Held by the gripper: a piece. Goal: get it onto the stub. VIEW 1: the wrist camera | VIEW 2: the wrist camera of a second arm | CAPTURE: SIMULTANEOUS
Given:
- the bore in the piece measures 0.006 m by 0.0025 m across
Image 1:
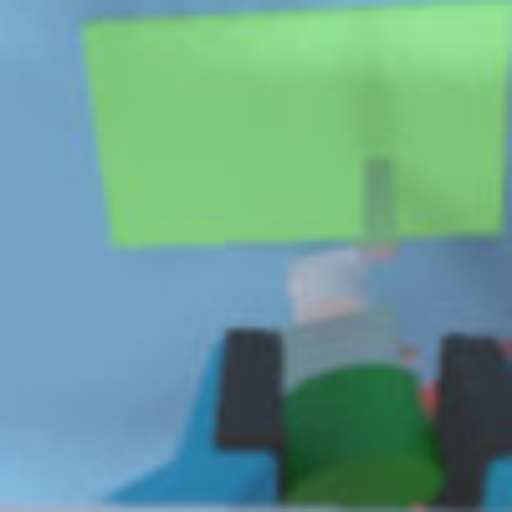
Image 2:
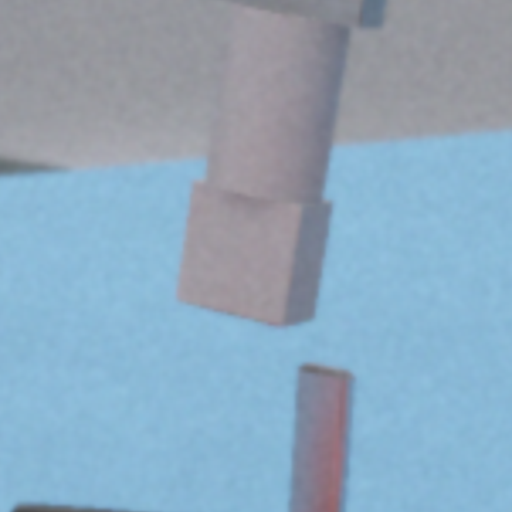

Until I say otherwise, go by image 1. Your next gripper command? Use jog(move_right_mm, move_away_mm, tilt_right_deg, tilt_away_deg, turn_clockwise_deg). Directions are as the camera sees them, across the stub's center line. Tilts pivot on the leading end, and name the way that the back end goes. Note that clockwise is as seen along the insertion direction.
jog(7.3, -2.4, -4, 4, 11)
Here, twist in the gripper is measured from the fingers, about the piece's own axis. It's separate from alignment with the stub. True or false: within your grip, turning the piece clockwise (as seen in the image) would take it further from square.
False
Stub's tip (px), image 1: [379, 252]
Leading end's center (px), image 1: [328, 275]
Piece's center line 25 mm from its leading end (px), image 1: [337, 334]
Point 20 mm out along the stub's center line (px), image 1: [380, 303]
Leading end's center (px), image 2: [244, 311]
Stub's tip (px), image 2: [326, 367]
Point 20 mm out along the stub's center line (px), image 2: [342, 126]
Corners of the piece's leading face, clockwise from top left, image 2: [172, 301], [208, 294], [315, 321], [283, 329]
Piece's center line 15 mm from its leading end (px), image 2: [272, 134]
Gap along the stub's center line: 4 mm
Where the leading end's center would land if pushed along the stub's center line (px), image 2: [242, 355]
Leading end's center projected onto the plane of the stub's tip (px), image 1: [328, 266]
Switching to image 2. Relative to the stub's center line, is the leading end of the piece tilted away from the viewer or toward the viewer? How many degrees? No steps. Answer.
0 deg
